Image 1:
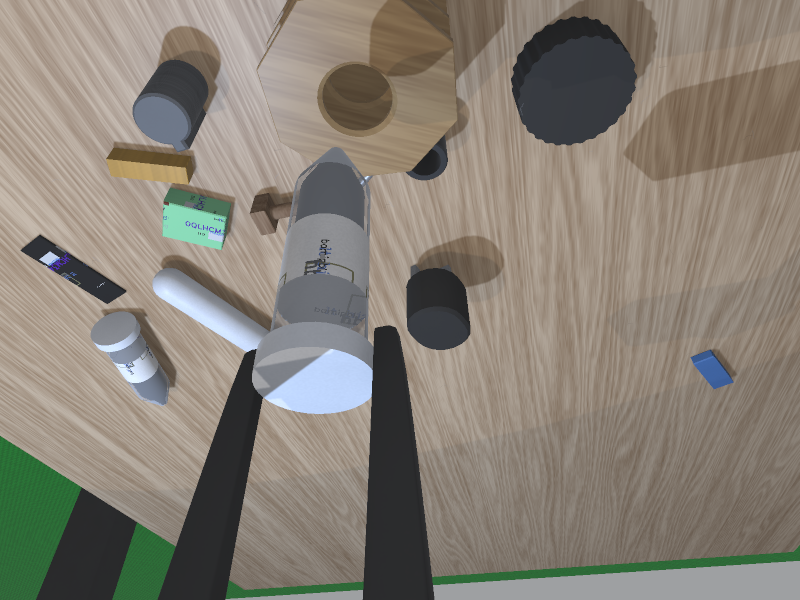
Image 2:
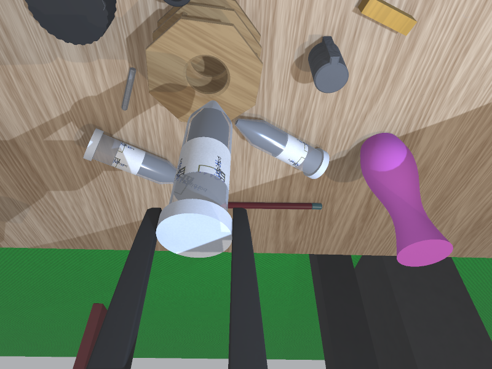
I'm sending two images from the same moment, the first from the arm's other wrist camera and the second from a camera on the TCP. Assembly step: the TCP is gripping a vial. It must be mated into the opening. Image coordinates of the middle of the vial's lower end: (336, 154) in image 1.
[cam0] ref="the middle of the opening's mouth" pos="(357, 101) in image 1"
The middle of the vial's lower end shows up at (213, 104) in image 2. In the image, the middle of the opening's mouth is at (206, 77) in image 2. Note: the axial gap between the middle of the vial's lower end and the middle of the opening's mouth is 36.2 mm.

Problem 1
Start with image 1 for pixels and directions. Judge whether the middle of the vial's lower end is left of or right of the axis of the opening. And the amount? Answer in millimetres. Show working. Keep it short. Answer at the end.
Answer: Tip at (336, 154), opening at (357, 101)
Gap along the axis ≈ 36.2 mm
Pushed straight in, it lands at (342, 108)
Its miss has a component of 13.7 px left
Scale that way ≈ 2.35 px/mm
Offset = 13.7 / 2.35 = 5.8 mm
Answer: left, 5.8 mm
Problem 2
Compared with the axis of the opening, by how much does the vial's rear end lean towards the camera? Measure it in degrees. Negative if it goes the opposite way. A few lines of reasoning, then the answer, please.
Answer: Tip at (336, 154)
50 mm back along its center line: (328, 243)
If it were straight, that would be at (324, 240)
The difference has a component of 2.7 px farther from the camera
At about 2.3 px/mm, that's 2.7 / 2.3 = 1.2 mm
Its rear end leans asin(1.2 / 50) = 1° that way, so its tip points closer to the camera
Answer: -1
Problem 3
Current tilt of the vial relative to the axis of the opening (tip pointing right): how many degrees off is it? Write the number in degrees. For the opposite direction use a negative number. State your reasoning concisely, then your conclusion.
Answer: Tip at (336, 154)
50 mm back along its center line: (328, 243)
If it were straight, that would be at (324, 240)
The difference has a component of 3.9 px right
At about 3.12 px/mm, that's 3.9 / 3.12 = 1.2 mm
Its rear end leans asin(1.2 / 50) = 1° that way, so its tip points left
Answer: -1
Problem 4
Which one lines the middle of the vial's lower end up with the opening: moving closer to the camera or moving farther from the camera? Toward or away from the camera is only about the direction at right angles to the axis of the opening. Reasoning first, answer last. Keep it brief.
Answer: Image 1: tip at (336, 154), opening at (357, 101)
Image 2: tip at (213, 104), opening at (206, 77)
Let g be the gap along the axis, d the offset away from image 1's camera, and s the offset to the right in image 1
s ≈ -5.9 mm
In image 1 it looks 20.4 mm out along the axis: 0.46 g + 0.89 d + 0.02 s = 20.4
In image 2 it looks 15.9 mm out along the axis: 0.5 g - 0.84 d - 0.2 s = 15.9
Solving: g = 36.5 mm, d = 4.2 mm
Answer: closer
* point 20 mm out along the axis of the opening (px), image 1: (354, 125)
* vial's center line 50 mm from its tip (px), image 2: (205, 155)
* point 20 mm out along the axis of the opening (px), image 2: (204, 92)
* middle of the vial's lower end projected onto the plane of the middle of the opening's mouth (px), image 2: (216, 75)
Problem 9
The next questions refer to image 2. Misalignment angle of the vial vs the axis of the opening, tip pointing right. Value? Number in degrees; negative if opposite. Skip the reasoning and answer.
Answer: 1
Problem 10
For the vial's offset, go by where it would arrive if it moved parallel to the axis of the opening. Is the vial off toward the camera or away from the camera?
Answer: toward the camera
